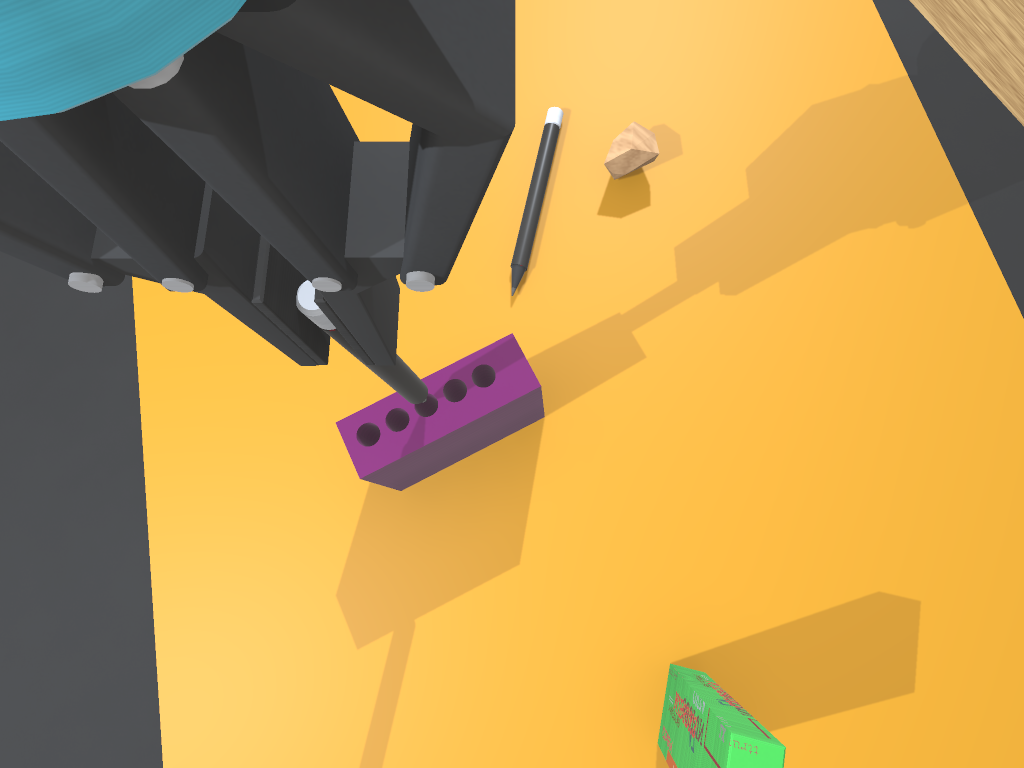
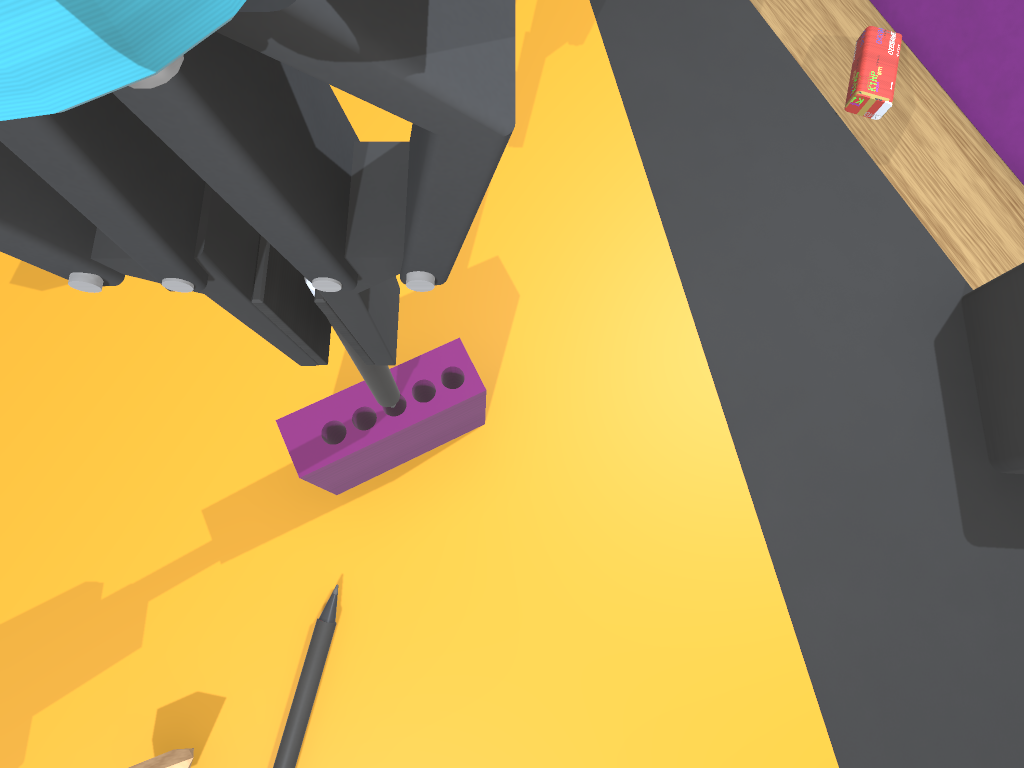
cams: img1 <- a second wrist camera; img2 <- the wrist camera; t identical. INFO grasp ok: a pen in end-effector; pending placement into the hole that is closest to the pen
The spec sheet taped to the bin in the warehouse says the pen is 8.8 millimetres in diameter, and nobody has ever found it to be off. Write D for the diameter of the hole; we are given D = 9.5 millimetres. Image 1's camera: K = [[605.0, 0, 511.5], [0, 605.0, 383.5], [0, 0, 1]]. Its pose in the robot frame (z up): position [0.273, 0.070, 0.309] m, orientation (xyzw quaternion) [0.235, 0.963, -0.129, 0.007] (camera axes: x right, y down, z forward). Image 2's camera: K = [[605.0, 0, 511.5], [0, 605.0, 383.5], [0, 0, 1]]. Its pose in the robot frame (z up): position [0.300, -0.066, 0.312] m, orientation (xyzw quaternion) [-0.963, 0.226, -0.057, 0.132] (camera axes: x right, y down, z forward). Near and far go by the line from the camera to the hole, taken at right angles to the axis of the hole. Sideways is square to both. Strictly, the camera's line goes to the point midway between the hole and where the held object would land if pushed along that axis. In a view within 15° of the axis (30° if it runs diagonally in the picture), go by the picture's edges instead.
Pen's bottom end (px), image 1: x=425, y=401
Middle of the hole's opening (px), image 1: x=426, y=405
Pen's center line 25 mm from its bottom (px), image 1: x=410, y=386
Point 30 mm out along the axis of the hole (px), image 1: x=407, y=386
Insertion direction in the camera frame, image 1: [0.07, 0.25, 0.97]
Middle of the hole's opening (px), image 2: x=394, y=404
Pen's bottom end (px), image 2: x=393, y=406
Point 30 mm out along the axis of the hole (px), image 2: x=382, y=383
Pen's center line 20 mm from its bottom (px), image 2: x=386, y=392
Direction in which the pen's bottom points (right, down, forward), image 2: [-0.05, 0.30, 0.95]
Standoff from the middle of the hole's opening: 2 mm
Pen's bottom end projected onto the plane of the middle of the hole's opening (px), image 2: x=394, y=407
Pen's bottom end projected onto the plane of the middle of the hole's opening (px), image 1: x=426, y=401
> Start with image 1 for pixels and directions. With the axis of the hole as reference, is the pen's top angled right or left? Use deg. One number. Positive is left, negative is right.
0
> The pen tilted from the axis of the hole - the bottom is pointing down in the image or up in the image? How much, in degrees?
1° up
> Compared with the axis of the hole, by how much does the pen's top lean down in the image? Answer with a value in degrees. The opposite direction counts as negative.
+1
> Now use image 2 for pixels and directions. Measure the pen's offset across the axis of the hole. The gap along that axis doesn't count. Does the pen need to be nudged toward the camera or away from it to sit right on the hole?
Away from it
